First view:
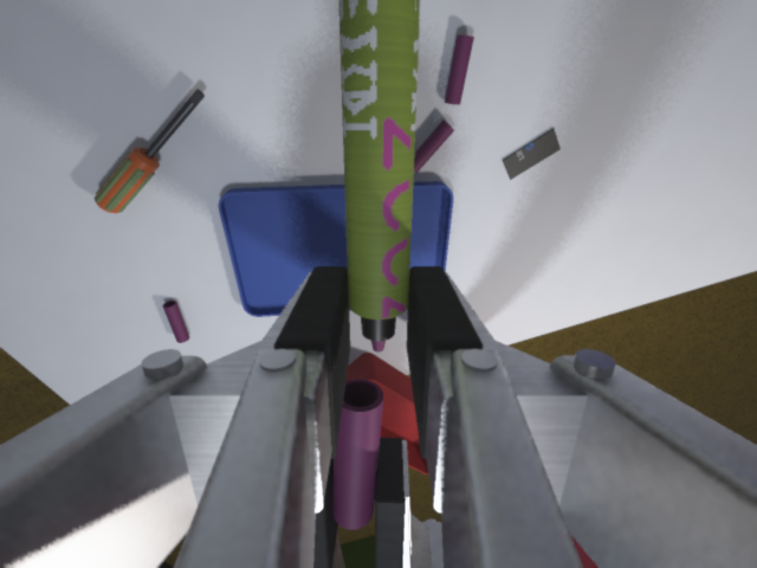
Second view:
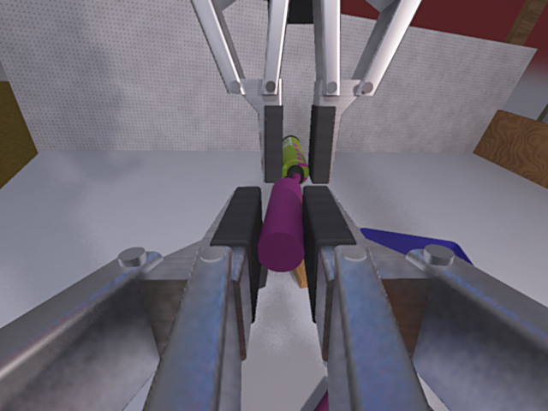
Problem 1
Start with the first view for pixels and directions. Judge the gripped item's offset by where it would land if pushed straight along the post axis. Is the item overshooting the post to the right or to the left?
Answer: left
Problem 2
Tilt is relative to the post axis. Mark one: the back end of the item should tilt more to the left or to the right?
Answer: right
